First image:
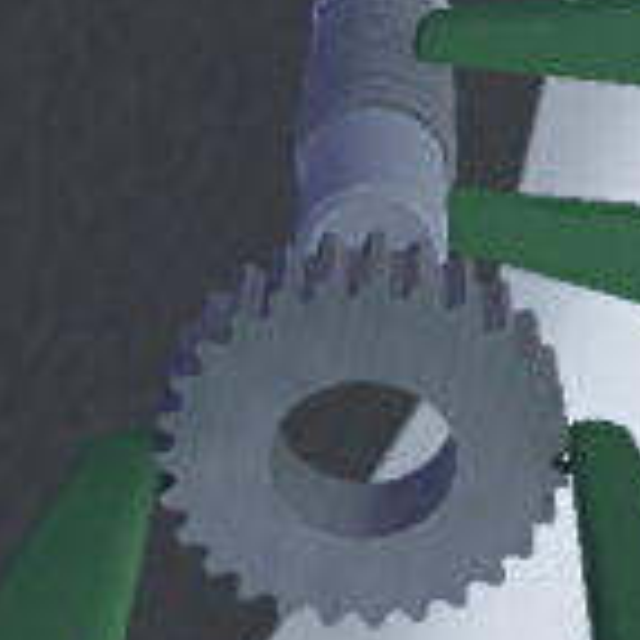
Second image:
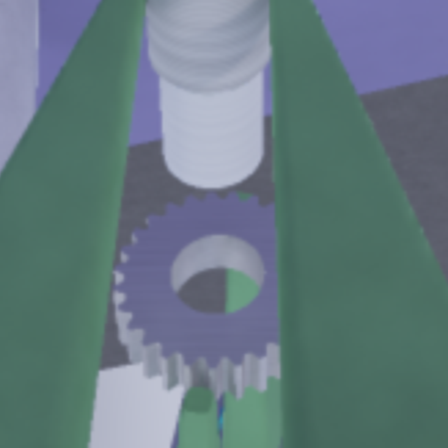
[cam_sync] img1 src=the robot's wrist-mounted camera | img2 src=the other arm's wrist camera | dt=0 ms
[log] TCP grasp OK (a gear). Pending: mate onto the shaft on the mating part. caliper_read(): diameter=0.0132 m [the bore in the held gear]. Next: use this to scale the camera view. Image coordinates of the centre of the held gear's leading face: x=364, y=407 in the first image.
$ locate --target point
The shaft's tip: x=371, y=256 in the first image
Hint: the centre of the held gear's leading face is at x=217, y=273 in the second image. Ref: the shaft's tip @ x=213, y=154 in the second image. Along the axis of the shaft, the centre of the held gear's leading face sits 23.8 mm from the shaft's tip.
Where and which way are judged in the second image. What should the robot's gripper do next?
It's lined up and straight, so push it straight on.
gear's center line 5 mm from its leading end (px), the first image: x=363, y=445
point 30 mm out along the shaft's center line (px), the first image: x=362, y=454
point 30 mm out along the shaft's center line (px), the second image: x=218, y=301
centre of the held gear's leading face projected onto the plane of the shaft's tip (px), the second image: x=214, y=154
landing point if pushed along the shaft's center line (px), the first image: x=371, y=257
